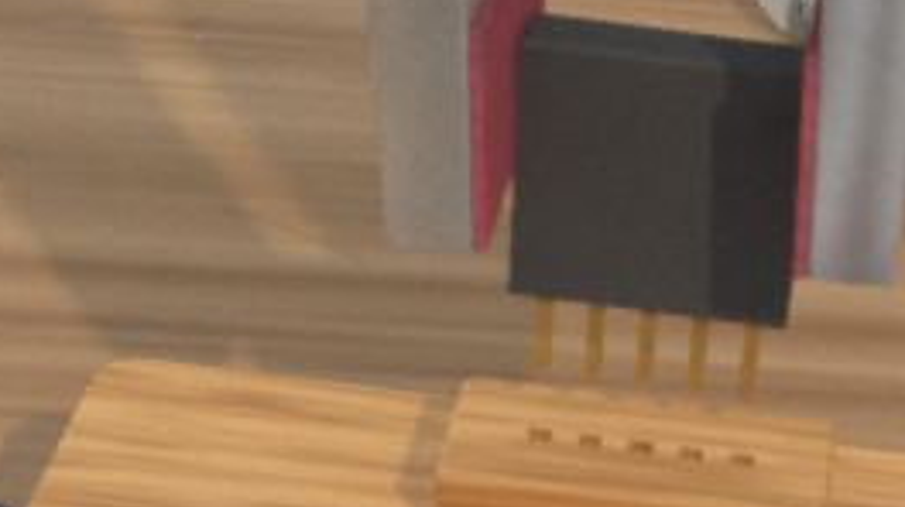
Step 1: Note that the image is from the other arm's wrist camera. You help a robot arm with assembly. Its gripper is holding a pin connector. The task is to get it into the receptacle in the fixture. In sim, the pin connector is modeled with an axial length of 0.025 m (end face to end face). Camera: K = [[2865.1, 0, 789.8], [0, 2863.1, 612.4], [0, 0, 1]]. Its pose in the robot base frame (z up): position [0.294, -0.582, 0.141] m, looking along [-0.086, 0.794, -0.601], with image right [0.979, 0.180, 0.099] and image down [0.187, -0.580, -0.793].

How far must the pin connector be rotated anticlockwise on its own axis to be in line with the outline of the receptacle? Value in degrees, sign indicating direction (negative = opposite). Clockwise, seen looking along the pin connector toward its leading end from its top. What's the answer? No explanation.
1
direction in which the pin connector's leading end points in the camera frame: [-0.10, 0.79, 0.60]
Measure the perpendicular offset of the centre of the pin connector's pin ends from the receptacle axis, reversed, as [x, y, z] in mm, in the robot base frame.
[0.5, -1.5, 0.0]
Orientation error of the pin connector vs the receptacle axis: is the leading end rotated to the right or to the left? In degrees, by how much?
0°
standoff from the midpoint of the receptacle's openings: 3.9 mm
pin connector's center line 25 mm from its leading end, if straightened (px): (670, 49)
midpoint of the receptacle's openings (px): (641, 445)
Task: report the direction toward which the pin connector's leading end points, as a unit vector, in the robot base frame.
[0.00, 0.00, -1.00]
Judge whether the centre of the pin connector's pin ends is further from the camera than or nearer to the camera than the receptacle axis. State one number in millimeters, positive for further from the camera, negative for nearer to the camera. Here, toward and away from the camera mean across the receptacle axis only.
1.6
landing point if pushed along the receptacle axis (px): (639, 432)
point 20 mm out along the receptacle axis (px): (662, 187)
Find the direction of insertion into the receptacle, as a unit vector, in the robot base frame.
[0.00, 0.00, -1.00]
